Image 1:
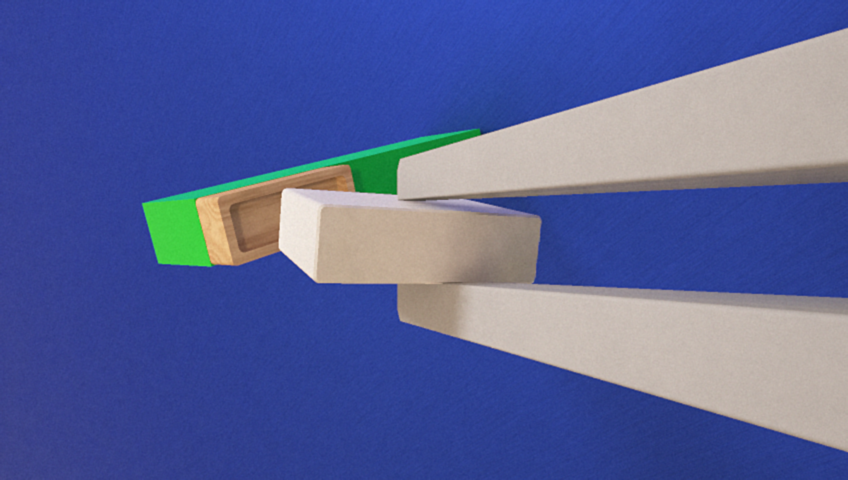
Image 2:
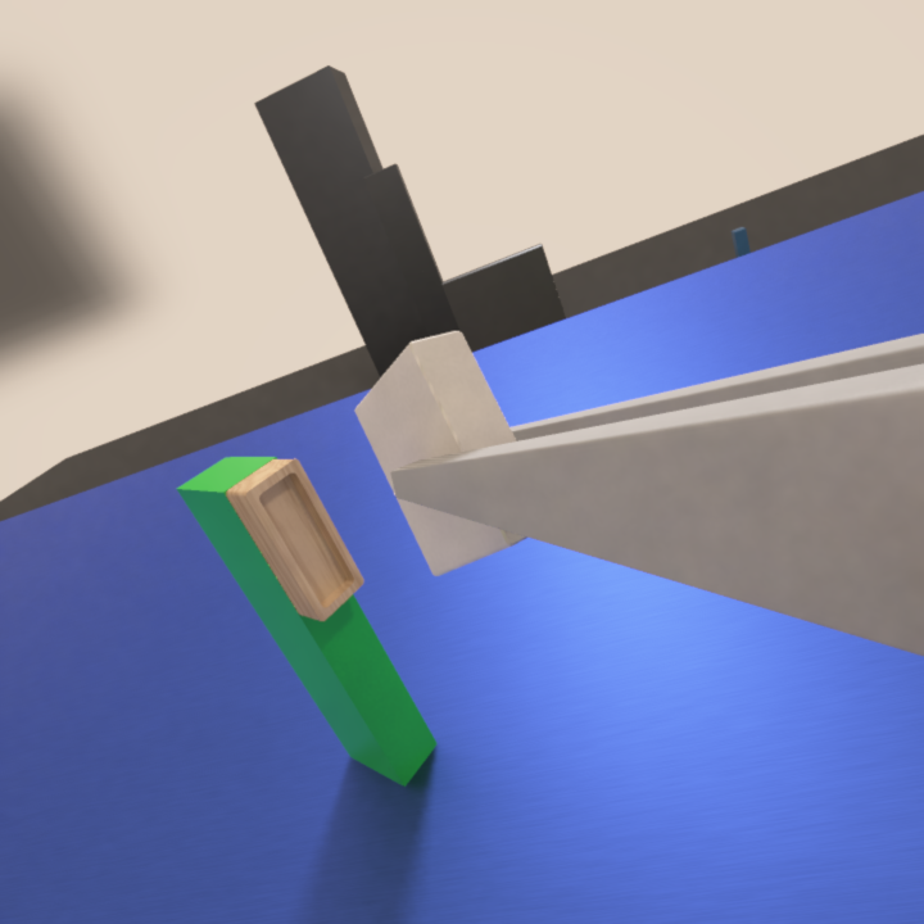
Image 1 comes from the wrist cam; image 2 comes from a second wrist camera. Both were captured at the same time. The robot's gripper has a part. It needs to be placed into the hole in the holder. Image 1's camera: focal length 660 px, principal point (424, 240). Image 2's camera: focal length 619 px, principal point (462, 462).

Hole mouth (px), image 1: (296, 211)
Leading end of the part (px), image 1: (378, 223)
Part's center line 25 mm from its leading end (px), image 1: (435, 247)
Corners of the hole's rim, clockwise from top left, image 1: (228, 205), (344, 174), (353, 216), (240, 254)
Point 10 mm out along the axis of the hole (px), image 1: (320, 210)
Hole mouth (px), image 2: (309, 541)
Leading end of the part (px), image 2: (415, 482)
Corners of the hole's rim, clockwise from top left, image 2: (257, 496), (294, 470), (355, 581), (324, 610)
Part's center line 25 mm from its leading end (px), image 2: (483, 433)
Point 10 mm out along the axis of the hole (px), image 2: (332, 545)
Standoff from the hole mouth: 50.4 mm
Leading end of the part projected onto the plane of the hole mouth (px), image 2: (276, 477)
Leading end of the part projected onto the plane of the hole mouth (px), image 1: (229, 227)
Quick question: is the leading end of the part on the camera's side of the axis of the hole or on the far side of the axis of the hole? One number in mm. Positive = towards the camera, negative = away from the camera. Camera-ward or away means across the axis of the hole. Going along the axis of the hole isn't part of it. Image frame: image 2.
11.5
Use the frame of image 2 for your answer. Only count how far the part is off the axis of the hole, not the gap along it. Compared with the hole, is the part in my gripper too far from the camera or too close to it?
It's too close to the camera.
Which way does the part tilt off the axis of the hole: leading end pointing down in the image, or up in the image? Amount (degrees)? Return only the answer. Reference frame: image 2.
Down, 16.9°
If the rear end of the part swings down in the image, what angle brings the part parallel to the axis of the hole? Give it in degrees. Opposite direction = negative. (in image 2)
16.9
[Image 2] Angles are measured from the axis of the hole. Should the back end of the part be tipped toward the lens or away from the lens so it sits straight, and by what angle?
Away from the lens, 18.5°
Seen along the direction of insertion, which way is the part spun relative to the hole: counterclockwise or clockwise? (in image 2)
It's spun clockwise.
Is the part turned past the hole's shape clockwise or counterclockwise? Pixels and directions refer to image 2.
clockwise
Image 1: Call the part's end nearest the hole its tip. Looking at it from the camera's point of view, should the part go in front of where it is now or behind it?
behind
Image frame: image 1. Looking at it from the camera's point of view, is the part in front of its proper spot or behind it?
front
